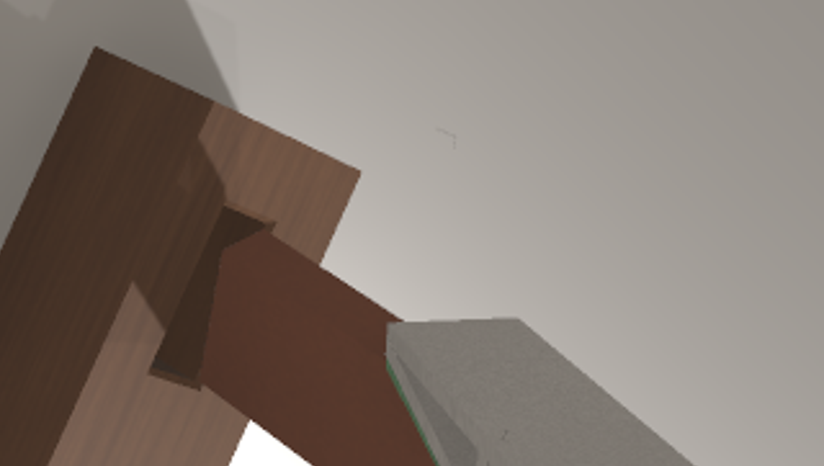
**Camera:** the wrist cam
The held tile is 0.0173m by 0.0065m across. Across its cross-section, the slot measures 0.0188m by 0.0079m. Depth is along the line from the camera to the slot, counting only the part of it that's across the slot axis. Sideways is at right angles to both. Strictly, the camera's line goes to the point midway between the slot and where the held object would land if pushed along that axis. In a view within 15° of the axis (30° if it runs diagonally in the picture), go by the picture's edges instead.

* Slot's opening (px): (212, 296)
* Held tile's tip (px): (229, 304)
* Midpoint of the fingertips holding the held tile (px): (444, 451)
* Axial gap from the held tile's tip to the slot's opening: 1.9 mm
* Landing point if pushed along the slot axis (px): (217, 297)
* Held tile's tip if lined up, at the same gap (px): (225, 303)
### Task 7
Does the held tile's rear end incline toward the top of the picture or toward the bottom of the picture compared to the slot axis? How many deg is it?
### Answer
5 degrees down
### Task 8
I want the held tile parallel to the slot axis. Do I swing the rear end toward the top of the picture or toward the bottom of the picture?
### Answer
Up
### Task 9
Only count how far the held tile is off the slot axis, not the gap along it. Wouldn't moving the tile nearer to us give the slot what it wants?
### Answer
Yes
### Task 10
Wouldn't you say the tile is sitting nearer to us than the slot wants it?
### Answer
No
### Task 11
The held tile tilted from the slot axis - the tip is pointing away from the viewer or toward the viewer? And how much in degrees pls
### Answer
10 degrees toward
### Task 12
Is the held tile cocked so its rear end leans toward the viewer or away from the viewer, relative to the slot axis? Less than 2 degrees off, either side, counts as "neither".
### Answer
Away
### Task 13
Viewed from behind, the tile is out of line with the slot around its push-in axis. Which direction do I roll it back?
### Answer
Clockwise
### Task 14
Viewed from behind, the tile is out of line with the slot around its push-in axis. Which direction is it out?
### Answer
Counterclockwise
